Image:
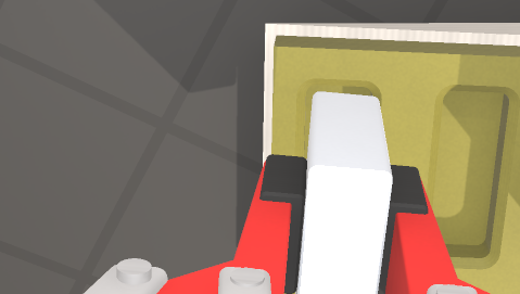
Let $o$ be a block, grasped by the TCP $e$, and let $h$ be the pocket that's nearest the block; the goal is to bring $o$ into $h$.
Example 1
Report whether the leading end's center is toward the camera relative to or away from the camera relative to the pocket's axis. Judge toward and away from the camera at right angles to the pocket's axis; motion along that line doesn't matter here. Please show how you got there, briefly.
Leading end at (336, 186), pocket at (335, 175)
Gap along the axis ≈ 20.7 mm
Pushed straight in, it lands at (335, 150)
Its miss has a component of 24.9 px toward the camera
Scale that way ≈ 4.09 px/mm
Offset = 24.9 / 4.09 = 6.1 mm
So: Toward
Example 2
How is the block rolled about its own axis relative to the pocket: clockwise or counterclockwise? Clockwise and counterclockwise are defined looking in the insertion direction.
Clockwise
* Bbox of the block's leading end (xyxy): [298, 92, 378, 272]
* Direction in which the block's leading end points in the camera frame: [0.00, -0.39, 0.92]
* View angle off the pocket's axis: 22 degrees
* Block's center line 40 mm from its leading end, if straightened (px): (339, 280)
